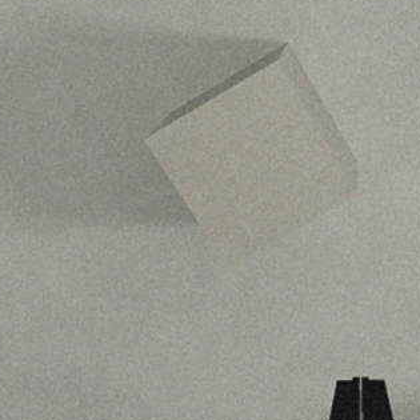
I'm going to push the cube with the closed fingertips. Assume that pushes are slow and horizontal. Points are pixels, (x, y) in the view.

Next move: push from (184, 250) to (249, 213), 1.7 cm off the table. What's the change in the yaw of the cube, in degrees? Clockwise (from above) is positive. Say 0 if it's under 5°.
-21
